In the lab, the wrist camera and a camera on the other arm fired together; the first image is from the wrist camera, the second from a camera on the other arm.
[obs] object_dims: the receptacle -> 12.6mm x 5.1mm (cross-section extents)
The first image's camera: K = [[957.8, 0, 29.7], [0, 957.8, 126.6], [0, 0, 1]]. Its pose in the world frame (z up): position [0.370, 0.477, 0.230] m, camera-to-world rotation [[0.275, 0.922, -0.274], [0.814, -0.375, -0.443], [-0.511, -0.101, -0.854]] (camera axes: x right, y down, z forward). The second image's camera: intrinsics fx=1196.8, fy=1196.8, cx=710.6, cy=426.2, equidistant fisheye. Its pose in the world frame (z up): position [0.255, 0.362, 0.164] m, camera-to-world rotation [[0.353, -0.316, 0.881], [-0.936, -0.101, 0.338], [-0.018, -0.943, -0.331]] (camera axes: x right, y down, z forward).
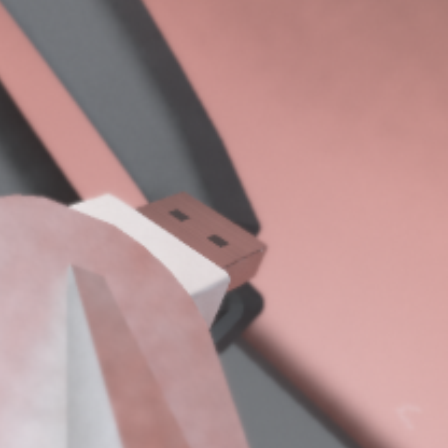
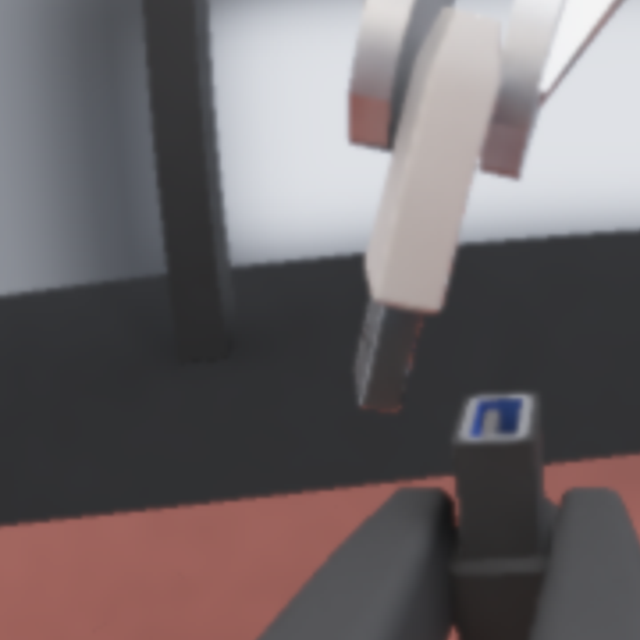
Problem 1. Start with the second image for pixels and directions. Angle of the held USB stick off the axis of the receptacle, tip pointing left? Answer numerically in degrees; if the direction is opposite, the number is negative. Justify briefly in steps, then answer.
Tip at (375, 391)
30 mm back along its center line: (440, 128)
If it were straight, that would be at (355, 120)
The difference has a component of 84.6 px right
At about 9.41 px/mm, that's 84.6 / 9.41 = 9.0 mm
Its tail end leans asin(9.0 / 30) = 17° that way, so its tip points left
So: 17
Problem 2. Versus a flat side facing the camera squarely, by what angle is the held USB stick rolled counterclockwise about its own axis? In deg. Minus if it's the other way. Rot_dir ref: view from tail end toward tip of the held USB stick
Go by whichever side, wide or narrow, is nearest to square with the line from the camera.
8
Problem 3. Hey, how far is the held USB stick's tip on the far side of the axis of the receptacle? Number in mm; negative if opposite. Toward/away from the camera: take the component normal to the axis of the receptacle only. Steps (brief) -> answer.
The second image: tip at (375, 391), receptacle at (497, 416)
The first image: tip at (218, 233), receptacle at (125, 290)
Let g be the gap along the axis, d the offset away from the second image's camera, and s the offset to the right in the second image
s ≈ -13.1 mm
In the second image it looks 3.8 mm out along the axis: 0.95 g + 0.32 d + 0.02 s = 3.8
In the first image it looks -11.3 mm out along the axis: 0.44 g - 0.65 d + 0.63 s = -11.3
Solving: g = 2.2 mm, d = 6.2 mm
So: 6.2
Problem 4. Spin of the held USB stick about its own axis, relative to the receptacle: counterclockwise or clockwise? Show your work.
Across its tip, its midline runs from (356, 388) to (395, 395)
Matched to the receptacle, that would run from (356, 386) to (395, 396)
So it's rolled about 14° counterclockwise
So: Counterclockwise
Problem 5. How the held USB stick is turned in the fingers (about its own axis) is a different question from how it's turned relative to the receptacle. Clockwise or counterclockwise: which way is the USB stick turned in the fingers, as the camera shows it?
counterclockwise
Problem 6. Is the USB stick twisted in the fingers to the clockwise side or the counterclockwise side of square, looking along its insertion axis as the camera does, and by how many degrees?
the counterclockwise side, 14 degrees
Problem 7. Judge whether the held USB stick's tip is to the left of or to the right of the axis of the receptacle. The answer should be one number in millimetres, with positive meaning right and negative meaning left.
-13.1
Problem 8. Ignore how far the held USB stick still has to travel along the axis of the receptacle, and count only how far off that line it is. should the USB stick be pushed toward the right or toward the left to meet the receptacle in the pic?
toward the right
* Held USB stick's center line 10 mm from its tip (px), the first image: (169, 254)
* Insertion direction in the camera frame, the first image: [0.52, 0.09, 0.85]
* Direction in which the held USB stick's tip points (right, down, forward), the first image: [0.67, -0.14, 0.73]
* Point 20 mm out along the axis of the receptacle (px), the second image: (486, 233)
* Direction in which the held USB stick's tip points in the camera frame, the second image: [-0.29, 0.92, 0.27]
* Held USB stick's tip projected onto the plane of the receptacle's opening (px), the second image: (377, 409)
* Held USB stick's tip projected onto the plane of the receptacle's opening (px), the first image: (225, 233)
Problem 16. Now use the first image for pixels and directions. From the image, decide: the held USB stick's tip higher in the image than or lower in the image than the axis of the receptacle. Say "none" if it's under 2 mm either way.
Higher
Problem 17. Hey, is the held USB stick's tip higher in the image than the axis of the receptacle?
Yes
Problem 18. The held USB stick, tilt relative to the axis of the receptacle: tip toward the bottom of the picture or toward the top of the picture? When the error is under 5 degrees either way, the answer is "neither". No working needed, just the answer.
Up
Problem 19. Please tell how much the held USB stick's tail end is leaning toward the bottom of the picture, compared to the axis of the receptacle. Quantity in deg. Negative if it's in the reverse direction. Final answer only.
12
